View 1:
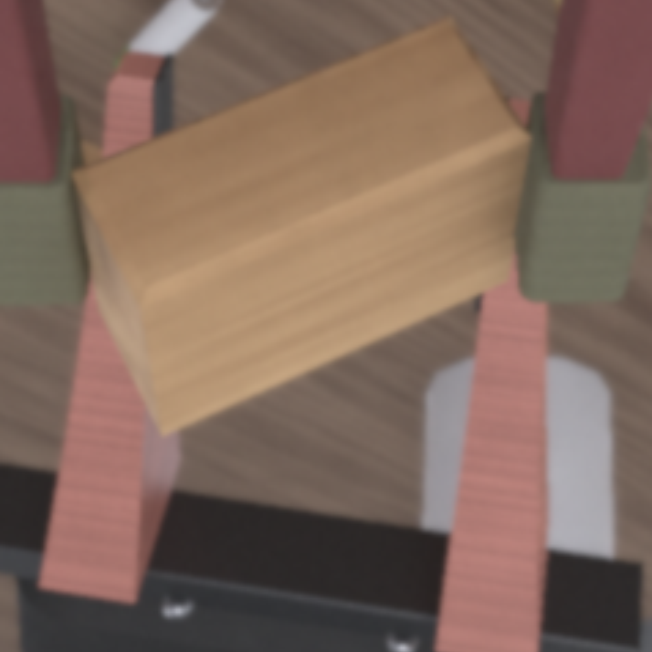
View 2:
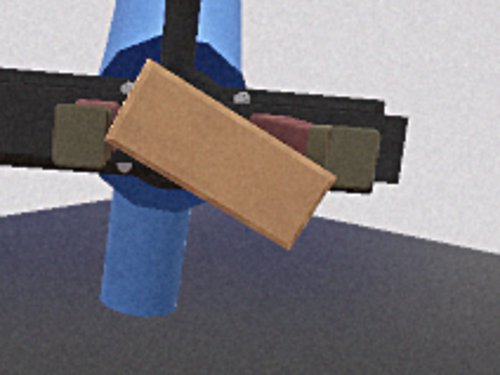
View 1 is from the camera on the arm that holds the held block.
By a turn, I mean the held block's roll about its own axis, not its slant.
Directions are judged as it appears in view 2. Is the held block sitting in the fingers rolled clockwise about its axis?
Yes
